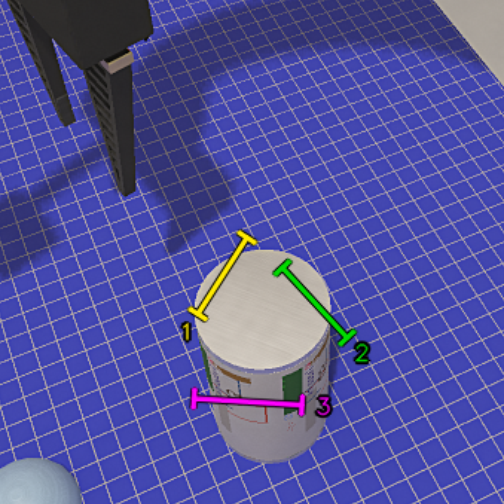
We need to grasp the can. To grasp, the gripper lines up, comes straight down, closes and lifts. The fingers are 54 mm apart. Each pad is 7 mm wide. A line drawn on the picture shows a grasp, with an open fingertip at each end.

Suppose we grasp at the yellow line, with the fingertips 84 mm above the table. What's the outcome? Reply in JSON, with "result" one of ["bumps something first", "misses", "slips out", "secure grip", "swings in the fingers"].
{"result": "misses"}
